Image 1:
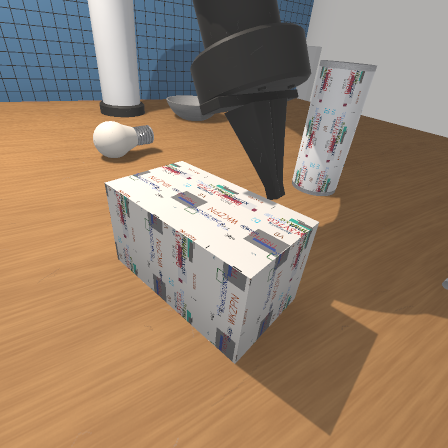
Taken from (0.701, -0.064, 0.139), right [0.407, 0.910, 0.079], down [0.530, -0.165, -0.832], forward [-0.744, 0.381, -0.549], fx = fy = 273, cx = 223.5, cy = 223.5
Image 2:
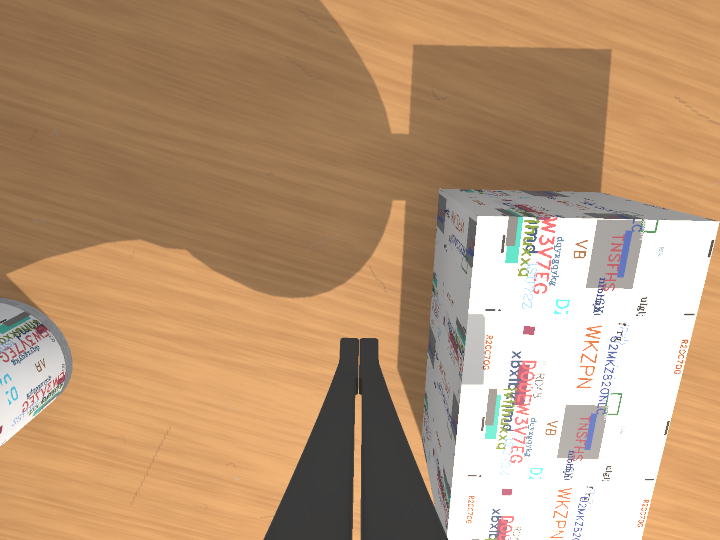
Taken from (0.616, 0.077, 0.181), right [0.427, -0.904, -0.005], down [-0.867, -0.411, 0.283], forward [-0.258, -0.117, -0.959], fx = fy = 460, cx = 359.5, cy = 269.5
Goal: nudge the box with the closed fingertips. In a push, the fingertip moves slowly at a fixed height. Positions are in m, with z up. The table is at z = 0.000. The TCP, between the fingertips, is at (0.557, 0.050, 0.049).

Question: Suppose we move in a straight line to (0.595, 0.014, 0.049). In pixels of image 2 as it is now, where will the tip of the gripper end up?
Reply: (519, 292)

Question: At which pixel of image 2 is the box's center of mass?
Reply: (529, 360)

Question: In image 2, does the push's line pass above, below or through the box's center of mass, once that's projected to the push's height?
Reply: Above it

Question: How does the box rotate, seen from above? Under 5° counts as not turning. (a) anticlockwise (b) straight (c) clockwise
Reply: c
